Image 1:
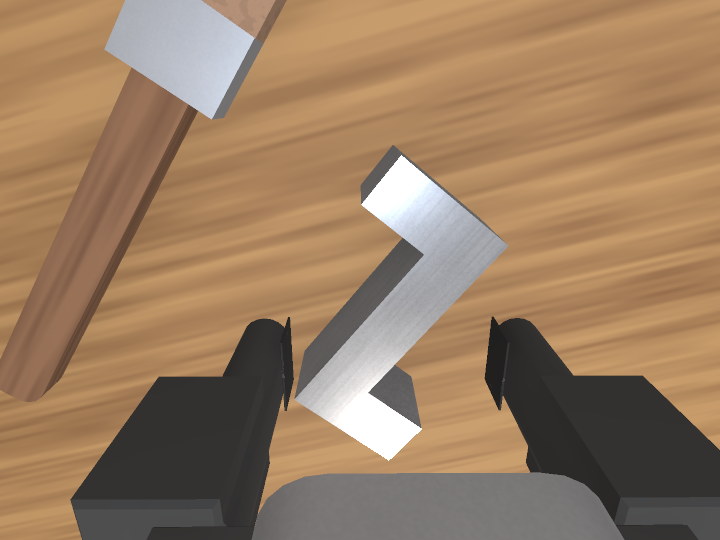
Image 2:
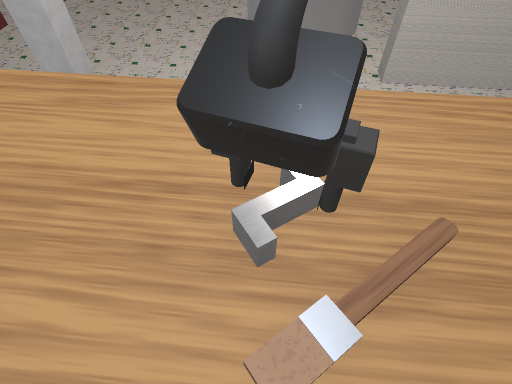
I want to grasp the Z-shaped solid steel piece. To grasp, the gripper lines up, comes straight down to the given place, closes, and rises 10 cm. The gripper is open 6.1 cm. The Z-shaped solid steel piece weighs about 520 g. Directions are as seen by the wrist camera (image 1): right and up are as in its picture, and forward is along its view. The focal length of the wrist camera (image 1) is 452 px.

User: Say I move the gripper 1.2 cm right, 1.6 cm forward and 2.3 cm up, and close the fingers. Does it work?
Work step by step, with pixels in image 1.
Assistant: Open fingertips: (332, 275) and (508, 274)
Their height above the table: 0.8 cm
Way in: clear.
The fingers overlap it by 2.3 cm from their tips.
Width at the pads: 3.3 cm
Once gripped, the pads press on it head-on.
Weight: about 520 g
Center of mass: (390, 306), 1.1 cm horizontally from the middle of where it's gripped
The pads can hold that.
Answer: Yes

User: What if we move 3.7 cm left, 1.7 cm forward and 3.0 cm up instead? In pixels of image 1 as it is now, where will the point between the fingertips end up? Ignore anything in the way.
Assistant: (279, 254)

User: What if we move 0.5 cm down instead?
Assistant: (390, 366)

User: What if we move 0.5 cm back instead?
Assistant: (391, 351)
